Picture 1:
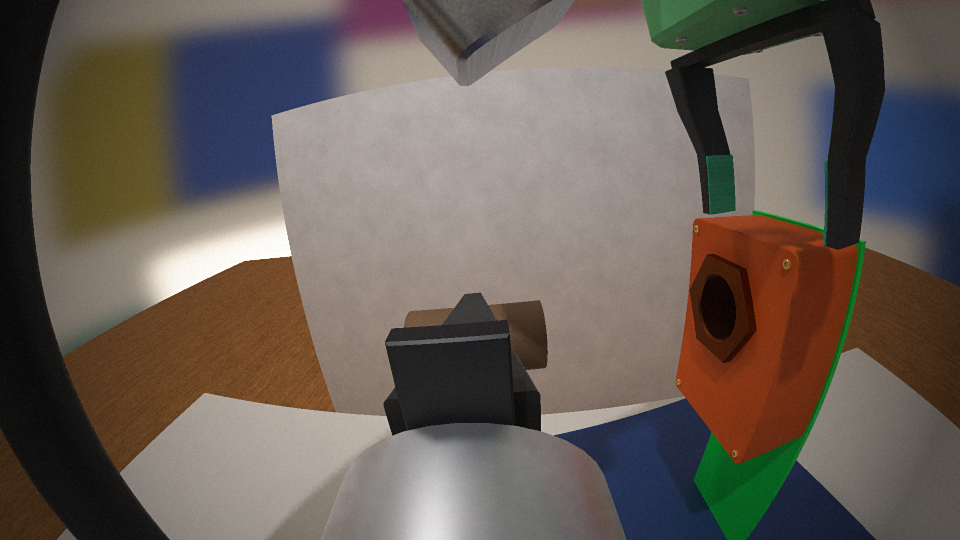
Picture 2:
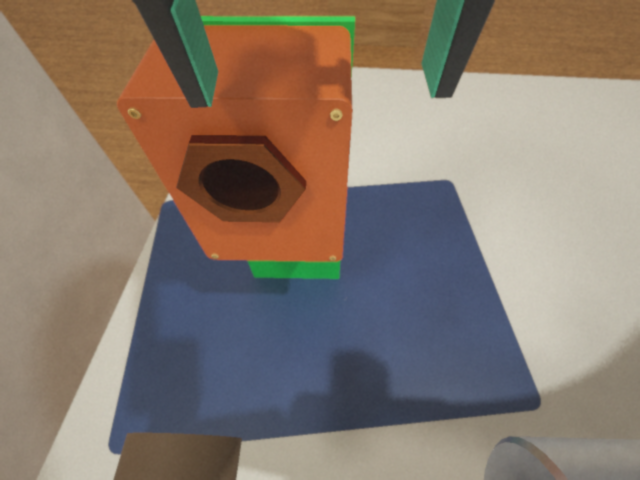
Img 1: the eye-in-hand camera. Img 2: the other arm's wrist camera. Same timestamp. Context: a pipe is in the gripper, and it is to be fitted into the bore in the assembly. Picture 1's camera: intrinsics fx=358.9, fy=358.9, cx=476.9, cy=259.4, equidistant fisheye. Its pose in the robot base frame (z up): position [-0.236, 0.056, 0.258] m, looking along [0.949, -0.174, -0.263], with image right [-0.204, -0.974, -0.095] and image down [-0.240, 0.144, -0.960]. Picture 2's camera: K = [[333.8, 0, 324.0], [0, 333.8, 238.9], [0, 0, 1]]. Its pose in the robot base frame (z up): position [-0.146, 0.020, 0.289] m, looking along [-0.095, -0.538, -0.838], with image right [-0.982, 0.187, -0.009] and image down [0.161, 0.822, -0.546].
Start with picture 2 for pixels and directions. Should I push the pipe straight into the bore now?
Yes. It's lined up and straight, so slide it straight in.
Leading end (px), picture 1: [541, 334]
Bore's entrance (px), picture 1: [715, 308]
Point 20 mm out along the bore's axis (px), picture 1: [682, 314]
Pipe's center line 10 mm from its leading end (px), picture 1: [518, 336]
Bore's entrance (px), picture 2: [240, 189]
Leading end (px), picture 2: [187, 436]
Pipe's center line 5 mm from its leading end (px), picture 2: [182, 458]
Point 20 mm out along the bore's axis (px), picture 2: [231, 229]
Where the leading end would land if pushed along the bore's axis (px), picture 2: [240, 189]
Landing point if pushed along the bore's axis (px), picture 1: [715, 308]
